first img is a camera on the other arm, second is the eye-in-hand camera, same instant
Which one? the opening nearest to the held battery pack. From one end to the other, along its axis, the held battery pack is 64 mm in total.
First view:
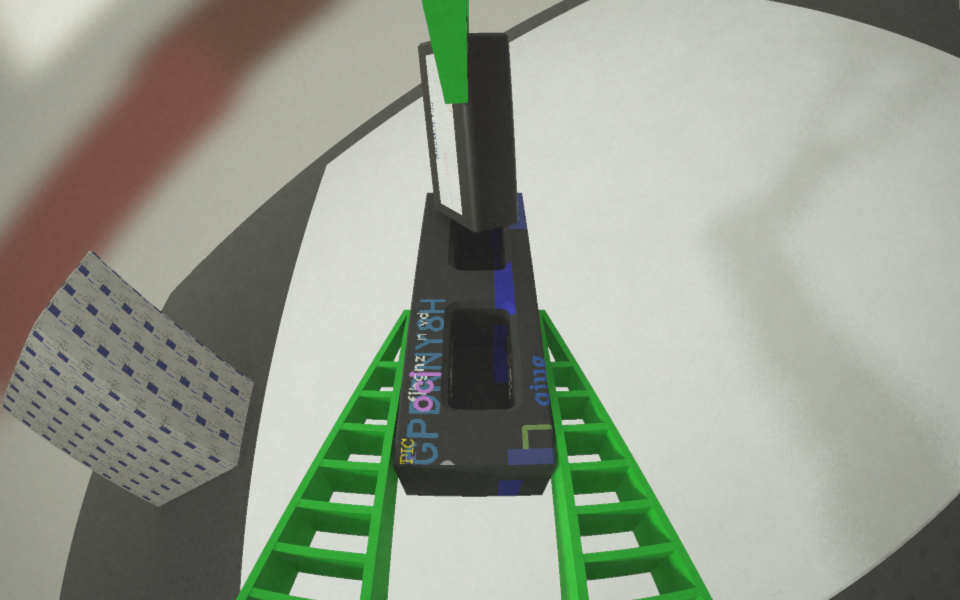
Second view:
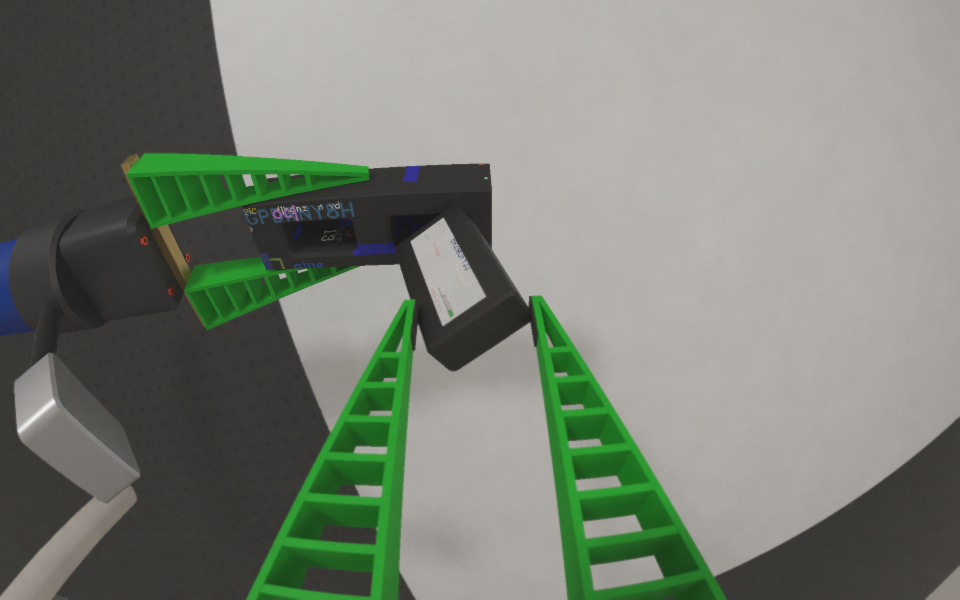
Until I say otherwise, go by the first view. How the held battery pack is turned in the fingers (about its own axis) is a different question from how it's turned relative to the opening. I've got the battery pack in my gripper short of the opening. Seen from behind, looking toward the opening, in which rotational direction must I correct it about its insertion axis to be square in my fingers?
Clockwise
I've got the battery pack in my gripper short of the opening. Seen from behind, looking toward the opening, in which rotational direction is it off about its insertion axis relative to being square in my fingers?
Counter-clockwise
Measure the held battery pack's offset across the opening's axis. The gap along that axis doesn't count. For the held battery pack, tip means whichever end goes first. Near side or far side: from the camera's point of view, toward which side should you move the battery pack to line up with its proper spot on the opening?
Near side
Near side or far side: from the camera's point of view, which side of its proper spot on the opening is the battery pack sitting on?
Far side
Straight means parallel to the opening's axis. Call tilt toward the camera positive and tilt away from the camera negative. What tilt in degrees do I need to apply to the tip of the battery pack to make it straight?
-17°
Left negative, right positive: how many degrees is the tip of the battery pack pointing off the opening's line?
4°
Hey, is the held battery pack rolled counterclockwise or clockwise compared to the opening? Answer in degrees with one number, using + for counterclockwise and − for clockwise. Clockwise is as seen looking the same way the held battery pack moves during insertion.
29
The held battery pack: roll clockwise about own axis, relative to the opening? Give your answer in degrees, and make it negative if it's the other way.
-29
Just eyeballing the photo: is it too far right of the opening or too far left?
It's too far left.
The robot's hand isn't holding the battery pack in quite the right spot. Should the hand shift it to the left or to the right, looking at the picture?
It should shift it to the right.
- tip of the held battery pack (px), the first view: (474, 216)
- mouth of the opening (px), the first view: (479, 233)
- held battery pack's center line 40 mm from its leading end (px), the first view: (465, 107)
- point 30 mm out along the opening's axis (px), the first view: (480, 162)
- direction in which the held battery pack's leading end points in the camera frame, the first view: [0.08, 0.86, 0.50]
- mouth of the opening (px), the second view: (429, 233)
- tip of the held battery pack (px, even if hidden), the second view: (435, 237)
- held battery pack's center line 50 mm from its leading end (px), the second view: (469, 308)
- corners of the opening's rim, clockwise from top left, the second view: (388, 218), (468, 215), (469, 248), (393, 251)
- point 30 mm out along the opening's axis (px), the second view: (424, 278)
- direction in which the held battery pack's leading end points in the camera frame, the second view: [-0.30, -0.61, 0.73]
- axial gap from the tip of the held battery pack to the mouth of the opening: 5 mm
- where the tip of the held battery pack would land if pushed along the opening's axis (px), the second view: (436, 230)
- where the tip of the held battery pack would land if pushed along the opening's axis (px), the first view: (474, 227)
